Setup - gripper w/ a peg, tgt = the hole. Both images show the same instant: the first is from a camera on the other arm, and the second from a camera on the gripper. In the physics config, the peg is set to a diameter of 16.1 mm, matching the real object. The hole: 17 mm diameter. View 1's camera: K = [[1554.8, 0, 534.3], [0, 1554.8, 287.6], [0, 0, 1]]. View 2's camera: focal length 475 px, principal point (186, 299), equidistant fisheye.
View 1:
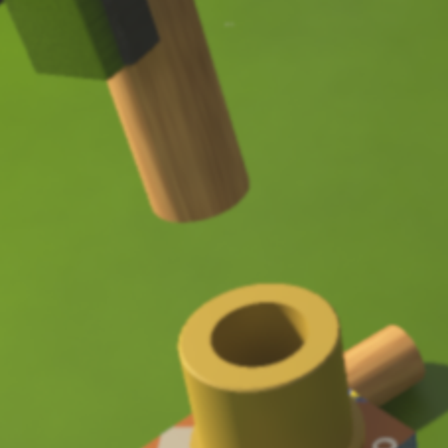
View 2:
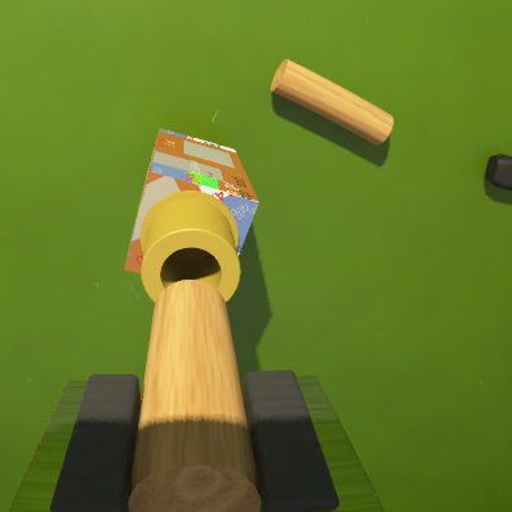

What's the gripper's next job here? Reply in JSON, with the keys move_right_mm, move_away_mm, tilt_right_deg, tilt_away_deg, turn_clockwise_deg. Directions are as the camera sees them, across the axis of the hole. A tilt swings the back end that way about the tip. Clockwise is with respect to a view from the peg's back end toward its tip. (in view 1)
{"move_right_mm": 5.2, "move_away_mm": -3.4, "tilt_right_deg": 6, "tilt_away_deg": -4, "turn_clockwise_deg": 0}
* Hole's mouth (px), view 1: (259, 334)
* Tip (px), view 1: (201, 193)
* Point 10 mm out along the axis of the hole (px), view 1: (251, 290)
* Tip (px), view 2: (190, 313)
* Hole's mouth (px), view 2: (190, 275)
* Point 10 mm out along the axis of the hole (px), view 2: (191, 293)
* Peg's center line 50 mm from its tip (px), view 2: (194, 481)
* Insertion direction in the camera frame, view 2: [-0.01, -0.52, 0.85]
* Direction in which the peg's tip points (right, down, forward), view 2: [0.00, -0.40, 0.91]
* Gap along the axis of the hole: 29.0 mm
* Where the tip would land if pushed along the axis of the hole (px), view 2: (188, 255)
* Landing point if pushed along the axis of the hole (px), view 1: (227, 327)

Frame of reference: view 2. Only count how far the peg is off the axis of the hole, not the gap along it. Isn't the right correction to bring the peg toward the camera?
No

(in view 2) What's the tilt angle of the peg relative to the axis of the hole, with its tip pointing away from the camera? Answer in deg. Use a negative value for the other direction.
7.7

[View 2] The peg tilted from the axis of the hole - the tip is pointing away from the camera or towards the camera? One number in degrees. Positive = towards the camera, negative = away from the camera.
-7.7
